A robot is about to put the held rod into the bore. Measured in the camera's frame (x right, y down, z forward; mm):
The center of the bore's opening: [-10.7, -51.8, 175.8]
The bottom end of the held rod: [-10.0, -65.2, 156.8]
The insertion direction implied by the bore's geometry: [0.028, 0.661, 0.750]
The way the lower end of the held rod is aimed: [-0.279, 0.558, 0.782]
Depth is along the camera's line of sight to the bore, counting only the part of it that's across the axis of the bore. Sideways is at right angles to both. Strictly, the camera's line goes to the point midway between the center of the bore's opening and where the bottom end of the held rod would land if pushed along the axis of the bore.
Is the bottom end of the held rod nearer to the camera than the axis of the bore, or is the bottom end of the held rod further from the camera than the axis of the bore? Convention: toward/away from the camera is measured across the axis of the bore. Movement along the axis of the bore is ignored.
nearer
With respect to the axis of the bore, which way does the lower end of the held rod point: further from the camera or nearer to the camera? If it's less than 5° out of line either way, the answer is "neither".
further
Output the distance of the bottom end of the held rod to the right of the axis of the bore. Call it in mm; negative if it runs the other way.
1.2
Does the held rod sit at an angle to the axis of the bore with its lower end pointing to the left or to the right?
left
